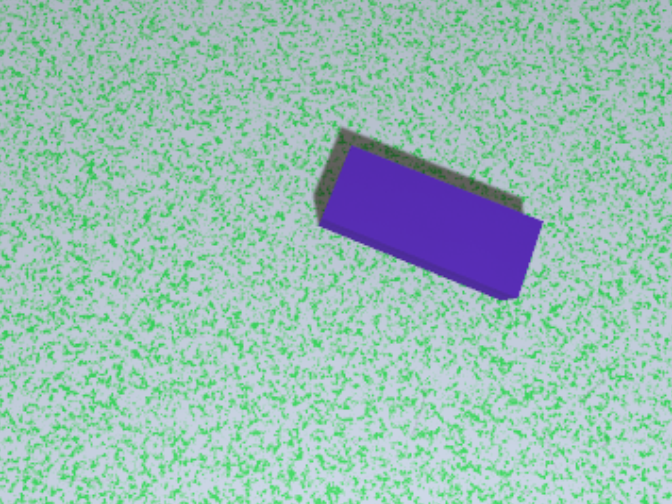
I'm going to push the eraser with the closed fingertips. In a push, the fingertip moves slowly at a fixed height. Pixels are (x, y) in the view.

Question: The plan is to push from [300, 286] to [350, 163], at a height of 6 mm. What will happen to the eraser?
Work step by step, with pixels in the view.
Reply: In the view, it goes mostly up.
The center of mass is at [426, 223].
The push's line passes left of the center of mass.
Pushing up, left of the center of mass, turns it clockwise.
Answer: It slides, and turns clockwise by about 40° (seen from above).
